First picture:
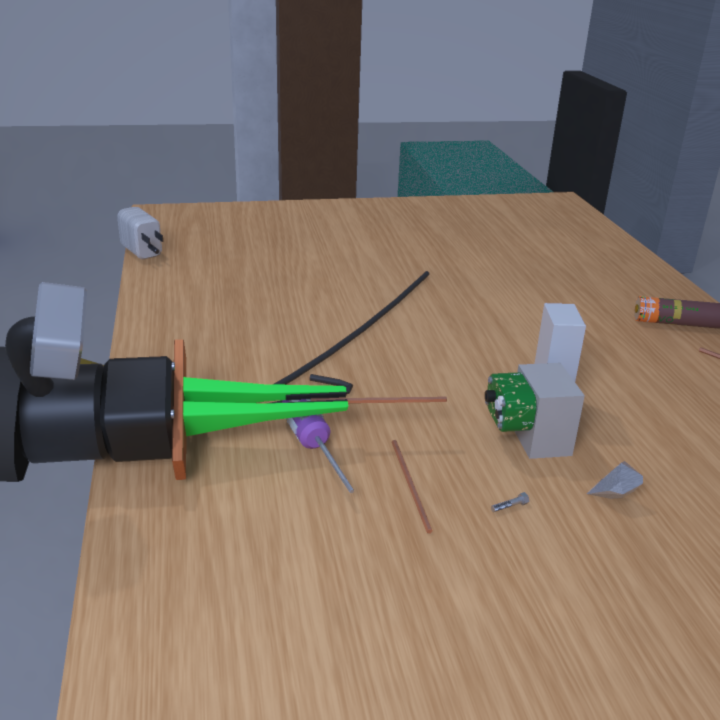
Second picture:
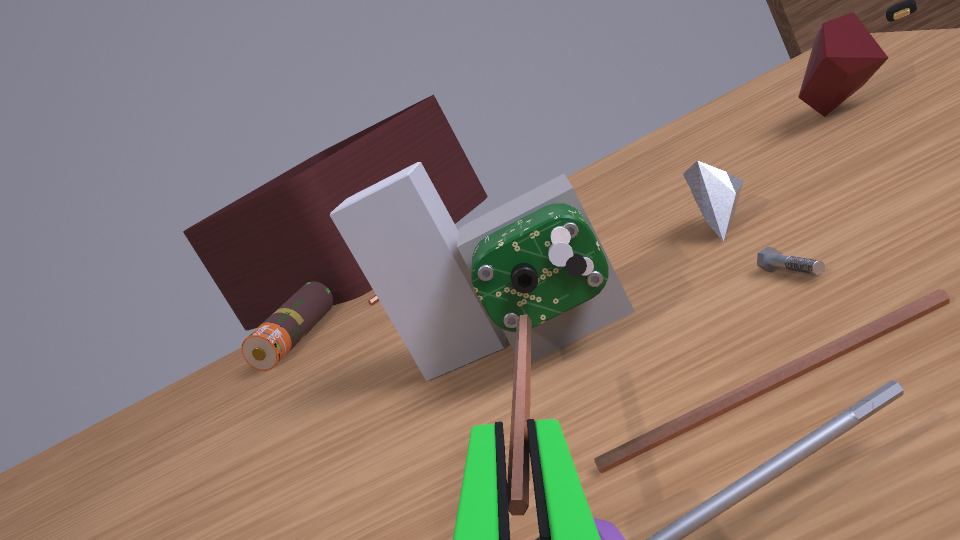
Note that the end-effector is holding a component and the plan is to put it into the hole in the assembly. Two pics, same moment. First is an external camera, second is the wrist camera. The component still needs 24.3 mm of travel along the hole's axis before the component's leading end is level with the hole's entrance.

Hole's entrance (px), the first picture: (485, 396)
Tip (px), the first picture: (446, 399)
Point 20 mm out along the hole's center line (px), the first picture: (454, 398)
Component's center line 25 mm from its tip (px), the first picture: (406, 399)
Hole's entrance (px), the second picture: (524, 280)
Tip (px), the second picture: (524, 320)
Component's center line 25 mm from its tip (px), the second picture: (522, 359)
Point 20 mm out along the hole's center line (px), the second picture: (528, 302)
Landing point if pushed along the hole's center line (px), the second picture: (519, 292)
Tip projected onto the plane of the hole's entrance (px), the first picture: (484, 397)
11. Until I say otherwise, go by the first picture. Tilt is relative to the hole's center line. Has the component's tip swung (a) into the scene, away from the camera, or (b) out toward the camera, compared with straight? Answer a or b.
b
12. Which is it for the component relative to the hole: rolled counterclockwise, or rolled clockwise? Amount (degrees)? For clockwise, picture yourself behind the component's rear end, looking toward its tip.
22° clockwise
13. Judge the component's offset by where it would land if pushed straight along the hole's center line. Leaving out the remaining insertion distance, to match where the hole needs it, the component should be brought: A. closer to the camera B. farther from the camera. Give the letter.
A
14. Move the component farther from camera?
No
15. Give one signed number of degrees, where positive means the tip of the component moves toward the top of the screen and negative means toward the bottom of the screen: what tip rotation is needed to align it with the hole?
2
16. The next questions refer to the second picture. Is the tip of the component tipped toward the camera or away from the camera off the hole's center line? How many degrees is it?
1° toward
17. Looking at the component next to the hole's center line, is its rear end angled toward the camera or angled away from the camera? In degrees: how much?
1° away
